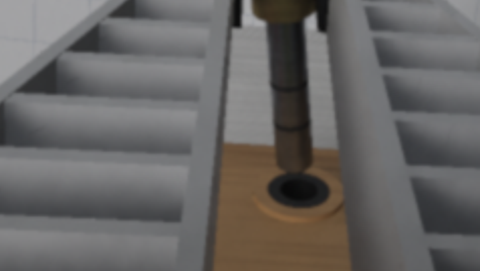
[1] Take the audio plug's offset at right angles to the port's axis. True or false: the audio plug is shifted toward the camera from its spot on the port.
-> True

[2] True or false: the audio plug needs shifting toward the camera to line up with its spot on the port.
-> False

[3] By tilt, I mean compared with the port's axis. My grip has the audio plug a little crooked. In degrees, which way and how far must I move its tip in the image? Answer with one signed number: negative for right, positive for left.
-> 7°

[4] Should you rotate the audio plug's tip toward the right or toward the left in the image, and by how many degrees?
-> Toward the left, 7°

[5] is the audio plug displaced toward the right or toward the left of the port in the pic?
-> toward the left

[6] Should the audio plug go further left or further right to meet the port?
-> right

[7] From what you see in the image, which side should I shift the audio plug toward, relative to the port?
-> The right

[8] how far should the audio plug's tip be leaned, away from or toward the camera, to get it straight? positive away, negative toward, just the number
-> -2°
